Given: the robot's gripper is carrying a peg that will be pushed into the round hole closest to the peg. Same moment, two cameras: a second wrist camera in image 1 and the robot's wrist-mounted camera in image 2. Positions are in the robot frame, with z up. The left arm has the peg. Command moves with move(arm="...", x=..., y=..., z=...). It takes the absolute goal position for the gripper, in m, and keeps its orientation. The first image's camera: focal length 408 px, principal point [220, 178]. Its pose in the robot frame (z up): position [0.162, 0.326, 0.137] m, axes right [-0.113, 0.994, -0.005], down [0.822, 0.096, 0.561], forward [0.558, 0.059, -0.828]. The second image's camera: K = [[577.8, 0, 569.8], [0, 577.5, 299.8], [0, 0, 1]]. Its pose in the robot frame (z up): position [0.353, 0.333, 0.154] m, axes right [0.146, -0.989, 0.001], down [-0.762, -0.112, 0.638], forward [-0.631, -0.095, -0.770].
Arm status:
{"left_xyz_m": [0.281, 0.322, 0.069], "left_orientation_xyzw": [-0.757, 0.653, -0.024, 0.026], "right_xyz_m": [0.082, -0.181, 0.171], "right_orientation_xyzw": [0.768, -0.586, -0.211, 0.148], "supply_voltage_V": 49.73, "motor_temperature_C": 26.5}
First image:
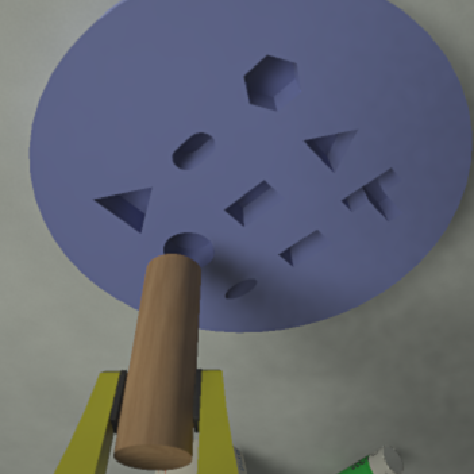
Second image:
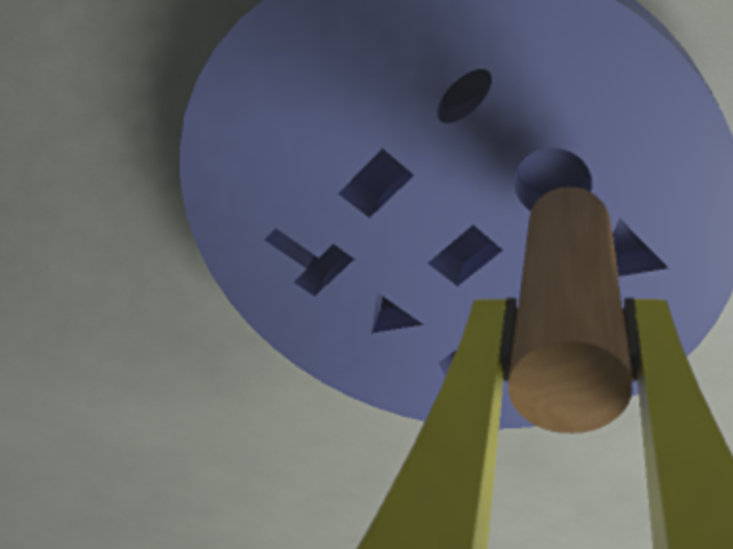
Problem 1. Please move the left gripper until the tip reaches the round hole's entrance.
move(arm="left", x=0.284, y=0.327, z=0.055)
